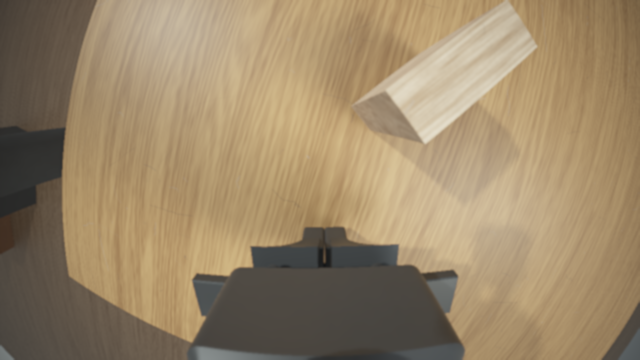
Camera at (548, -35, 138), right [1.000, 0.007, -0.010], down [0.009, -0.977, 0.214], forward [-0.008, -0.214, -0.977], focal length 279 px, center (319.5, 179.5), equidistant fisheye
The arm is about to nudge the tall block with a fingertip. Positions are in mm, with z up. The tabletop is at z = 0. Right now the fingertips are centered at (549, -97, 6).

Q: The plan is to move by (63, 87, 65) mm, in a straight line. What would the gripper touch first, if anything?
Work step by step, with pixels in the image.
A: Path of the gripper's tip: (324, 242) to (537, 50)
Height above the table: 6 mm to 71 mm
After 57 mm, a finger hits the tall block at (425, 143).
Answer: The tall block

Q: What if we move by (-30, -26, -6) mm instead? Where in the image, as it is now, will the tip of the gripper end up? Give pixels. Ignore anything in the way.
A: (273, 277)

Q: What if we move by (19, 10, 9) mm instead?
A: (364, 230)

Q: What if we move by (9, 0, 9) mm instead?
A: (343, 249)

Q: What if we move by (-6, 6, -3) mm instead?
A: (312, 228)
